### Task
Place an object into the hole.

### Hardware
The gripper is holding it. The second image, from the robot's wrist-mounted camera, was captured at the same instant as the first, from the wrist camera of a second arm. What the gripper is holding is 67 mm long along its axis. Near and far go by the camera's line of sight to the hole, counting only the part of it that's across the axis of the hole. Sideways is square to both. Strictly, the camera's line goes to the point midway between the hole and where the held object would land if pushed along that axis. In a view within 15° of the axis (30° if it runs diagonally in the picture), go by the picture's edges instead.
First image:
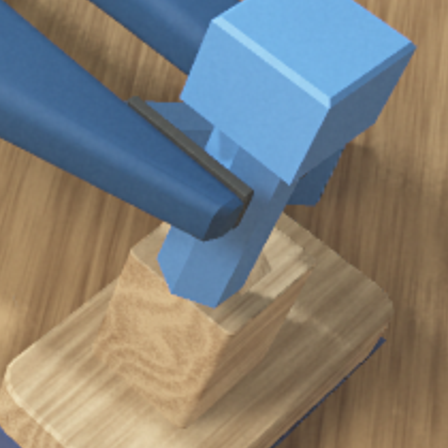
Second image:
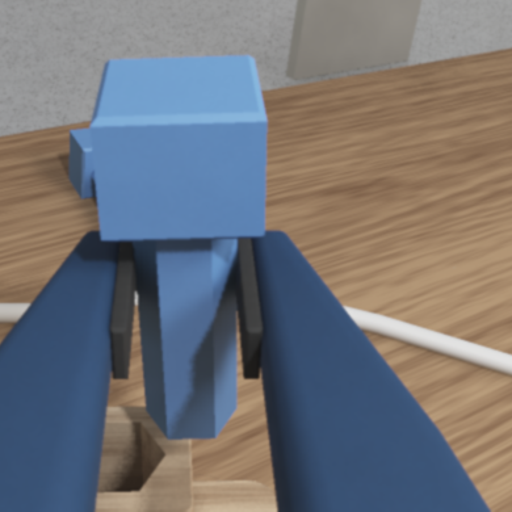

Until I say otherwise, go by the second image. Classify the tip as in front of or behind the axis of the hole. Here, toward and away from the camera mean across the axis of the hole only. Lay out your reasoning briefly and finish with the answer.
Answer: The second image: tip at (191, 409), hole at (113, 455)
The first image: tip at (199, 272), hole at (223, 255)
Let g be the gap along the axis, d the offset away from the second image's camera, and s the offset to the right in the second image
s ≈ 15.3 mm
In the second image it looks 7.2 mm out along the axis: 0.68 g + 0.73 d - 0.05 s = 7.2
In the first image it looks -2.8 mm across the axis (right is positive): 0.95 d - 0.3 s = -2.8
Solving: g = 9.7 mm, d = 1.9 mm
Answer: Behind
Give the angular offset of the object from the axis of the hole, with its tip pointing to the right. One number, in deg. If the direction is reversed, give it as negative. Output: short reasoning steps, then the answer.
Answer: Tip at (191, 409)
50 mm back along its center line: (182, 182)
If it were straight, that would be at (192, 181)
The difference has a component of 10.2 px to the left
At about 6.18 px/mm, that's 10.2 / 6.18 = 1.7 mm
Its back end leans asin(1.7 / 50) = 2° that way, so its tip points to the right
Answer: +2
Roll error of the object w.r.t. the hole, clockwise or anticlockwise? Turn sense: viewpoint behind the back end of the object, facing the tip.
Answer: Clockwise
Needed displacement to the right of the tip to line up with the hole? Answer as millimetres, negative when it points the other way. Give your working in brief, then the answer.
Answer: Tip at (191, 409), hole at (113, 455)
Gap along the axis ≈ 9.6 mm
Pushed straight in, it lands at (191, 445)
Its miss has a component of 77.5 px to the right
Scale that way ≈ 5.08 px/mm
Offset = 77.5 / 5.08 = 15.3 mm
Answer: -15.3
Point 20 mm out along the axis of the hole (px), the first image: (252, 195)
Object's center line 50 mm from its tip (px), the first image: (282, 99)
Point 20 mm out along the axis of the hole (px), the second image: (109, 378)
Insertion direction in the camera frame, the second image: [0.00, 0.86, 0.50]
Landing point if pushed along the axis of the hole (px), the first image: (186, 300)
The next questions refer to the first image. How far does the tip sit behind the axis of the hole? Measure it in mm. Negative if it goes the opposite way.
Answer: -15.1
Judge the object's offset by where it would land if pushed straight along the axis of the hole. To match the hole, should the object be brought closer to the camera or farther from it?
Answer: Farther
